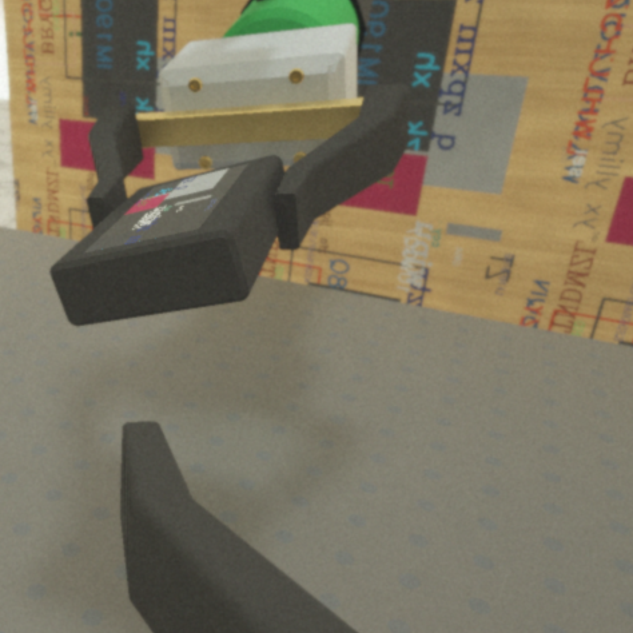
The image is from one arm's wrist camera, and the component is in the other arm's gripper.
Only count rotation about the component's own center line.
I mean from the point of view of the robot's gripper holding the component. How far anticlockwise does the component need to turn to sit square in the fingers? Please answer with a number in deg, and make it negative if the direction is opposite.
11

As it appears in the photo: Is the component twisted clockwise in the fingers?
No

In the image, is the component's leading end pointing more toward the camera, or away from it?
Toward
